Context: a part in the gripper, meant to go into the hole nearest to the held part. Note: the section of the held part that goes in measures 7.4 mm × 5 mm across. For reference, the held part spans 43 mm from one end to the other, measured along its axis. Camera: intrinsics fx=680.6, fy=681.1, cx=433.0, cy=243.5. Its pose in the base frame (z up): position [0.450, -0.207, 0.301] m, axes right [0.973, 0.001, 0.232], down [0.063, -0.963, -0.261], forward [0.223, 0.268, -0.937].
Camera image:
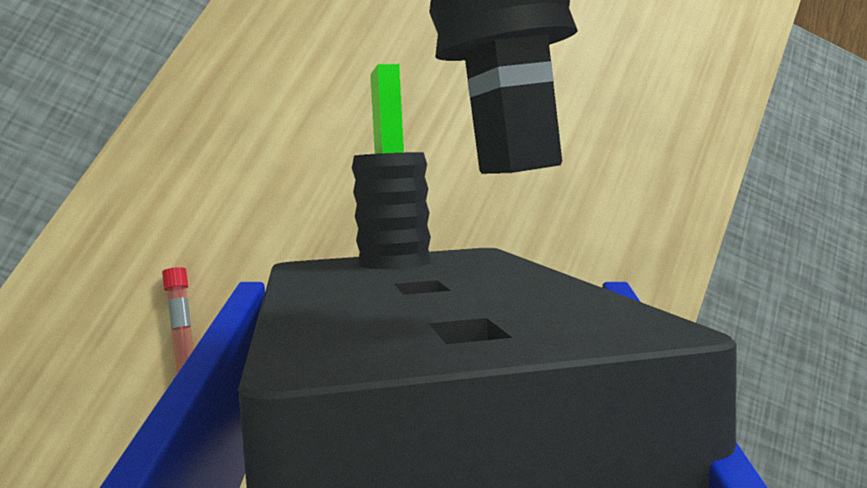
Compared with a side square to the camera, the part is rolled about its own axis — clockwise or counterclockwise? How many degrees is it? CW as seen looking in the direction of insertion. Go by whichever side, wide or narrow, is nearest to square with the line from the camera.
counterclockwise, 24.7°

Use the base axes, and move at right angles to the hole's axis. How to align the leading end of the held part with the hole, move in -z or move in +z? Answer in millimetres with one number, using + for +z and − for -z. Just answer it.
-1

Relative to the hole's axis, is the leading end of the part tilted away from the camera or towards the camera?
away

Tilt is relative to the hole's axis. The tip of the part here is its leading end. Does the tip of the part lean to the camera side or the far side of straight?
It leans to the far side, by 1.6°.

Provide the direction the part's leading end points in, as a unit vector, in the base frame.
[0.23, -0.91, -0.35]

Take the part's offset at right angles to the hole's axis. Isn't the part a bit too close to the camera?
No

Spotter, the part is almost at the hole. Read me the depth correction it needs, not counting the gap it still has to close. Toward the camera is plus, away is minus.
+1 mm

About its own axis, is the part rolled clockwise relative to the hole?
no

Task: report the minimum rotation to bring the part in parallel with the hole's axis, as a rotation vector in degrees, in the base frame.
[0, 2, -5]

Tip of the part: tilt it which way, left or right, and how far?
5.1° to the left

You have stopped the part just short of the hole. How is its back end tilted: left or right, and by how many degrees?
Left, 5.1°

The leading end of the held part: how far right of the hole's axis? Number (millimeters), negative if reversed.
5

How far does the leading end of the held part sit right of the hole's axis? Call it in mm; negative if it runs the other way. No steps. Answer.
5
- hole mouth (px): (468, 330)
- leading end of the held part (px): (519, 169)
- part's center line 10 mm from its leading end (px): (506, 59)
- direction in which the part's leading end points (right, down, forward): [0.14, 0.98, 0.13]
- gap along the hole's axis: 15 mm
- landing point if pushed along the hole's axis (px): (524, 326)
